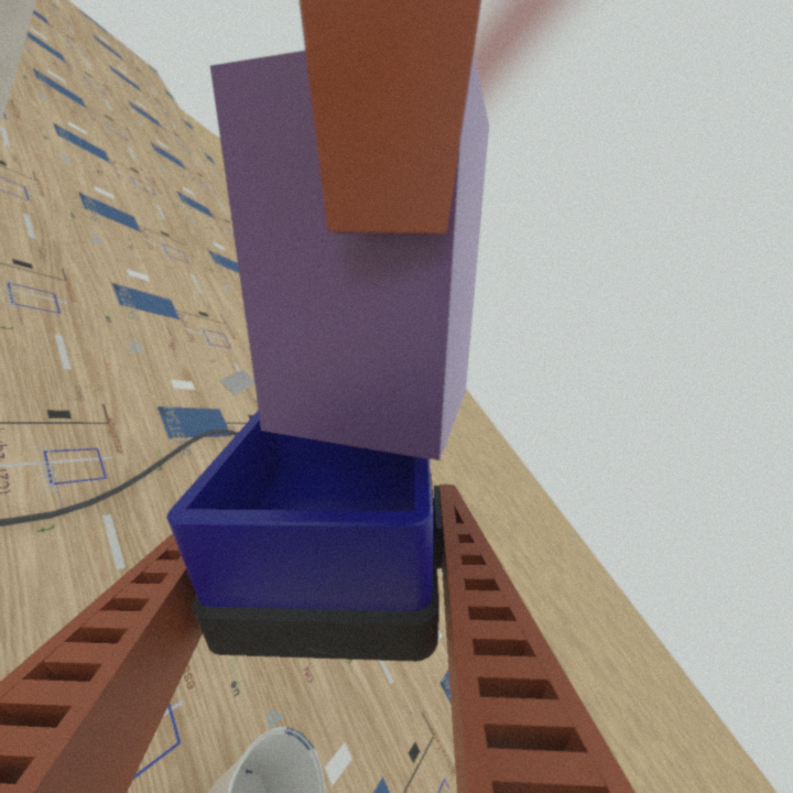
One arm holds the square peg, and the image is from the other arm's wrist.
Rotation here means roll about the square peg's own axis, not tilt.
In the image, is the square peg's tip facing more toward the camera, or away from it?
Away

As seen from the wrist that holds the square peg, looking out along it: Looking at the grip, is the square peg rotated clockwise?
Yes

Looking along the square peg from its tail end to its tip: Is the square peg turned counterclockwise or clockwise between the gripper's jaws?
Clockwise

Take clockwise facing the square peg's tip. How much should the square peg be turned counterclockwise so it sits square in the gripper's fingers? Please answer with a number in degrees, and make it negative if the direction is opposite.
-21

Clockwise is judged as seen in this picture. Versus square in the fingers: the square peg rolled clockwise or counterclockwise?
Clockwise
